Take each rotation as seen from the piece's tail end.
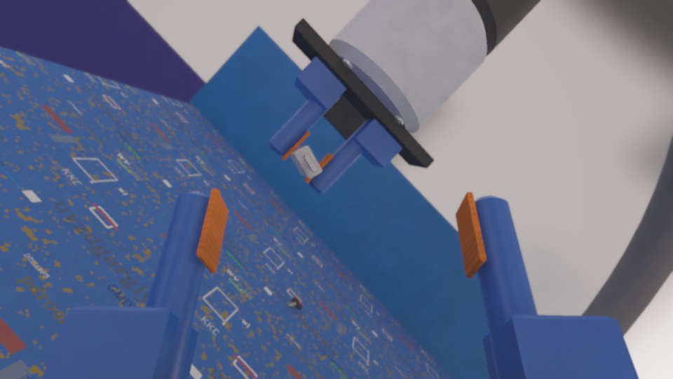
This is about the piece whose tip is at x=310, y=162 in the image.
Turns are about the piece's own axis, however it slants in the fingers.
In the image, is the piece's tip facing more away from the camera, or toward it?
toward
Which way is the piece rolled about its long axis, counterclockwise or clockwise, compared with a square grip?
counterclockwise
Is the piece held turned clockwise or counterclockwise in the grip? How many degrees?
15° counterclockwise
